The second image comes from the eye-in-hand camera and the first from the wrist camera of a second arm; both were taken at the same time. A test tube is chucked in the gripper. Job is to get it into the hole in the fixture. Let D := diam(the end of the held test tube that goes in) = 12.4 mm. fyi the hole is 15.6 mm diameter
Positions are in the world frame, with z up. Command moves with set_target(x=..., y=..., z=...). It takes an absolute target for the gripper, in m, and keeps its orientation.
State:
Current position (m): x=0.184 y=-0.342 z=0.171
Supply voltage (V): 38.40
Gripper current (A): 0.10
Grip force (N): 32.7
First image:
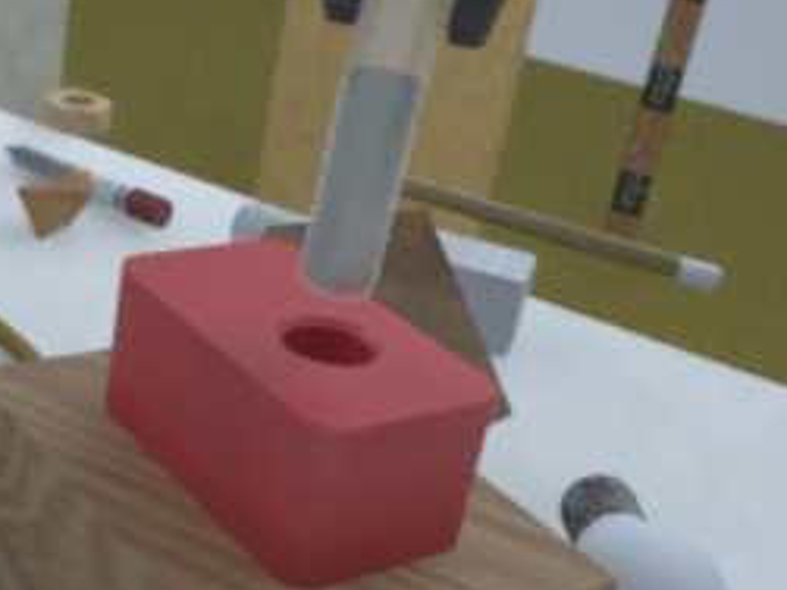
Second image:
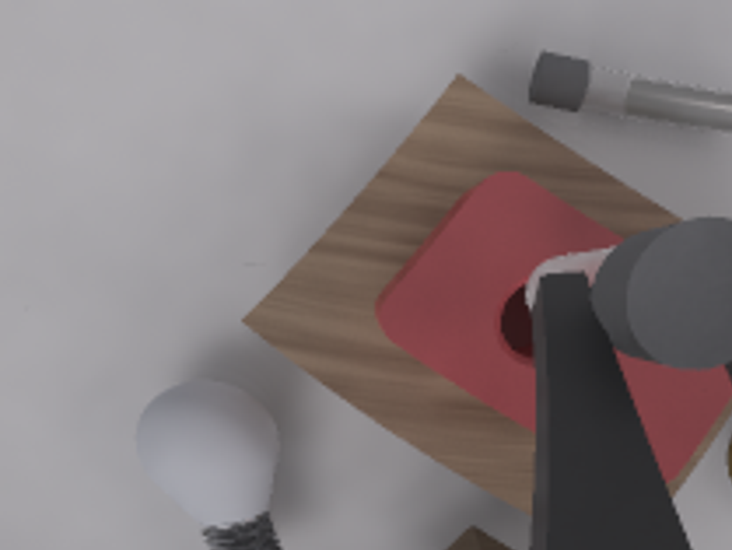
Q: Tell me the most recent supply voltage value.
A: 38.40 V
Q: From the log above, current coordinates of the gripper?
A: x=0.184 y=-0.342 z=0.171
